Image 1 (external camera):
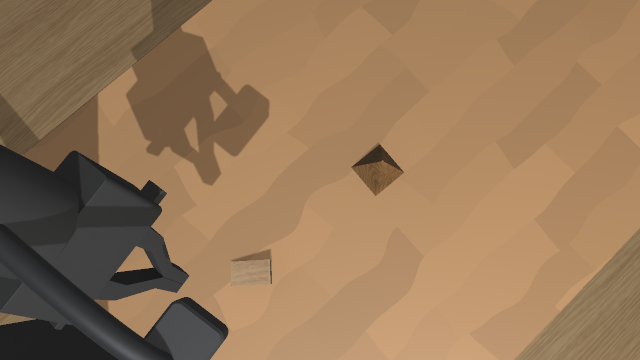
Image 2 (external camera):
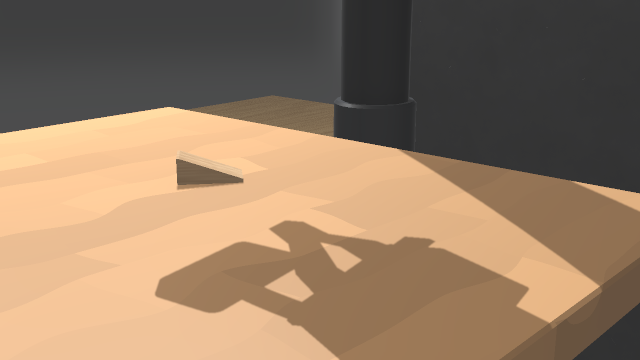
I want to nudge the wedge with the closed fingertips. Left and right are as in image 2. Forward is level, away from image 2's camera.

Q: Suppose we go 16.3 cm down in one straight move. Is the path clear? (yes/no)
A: yes
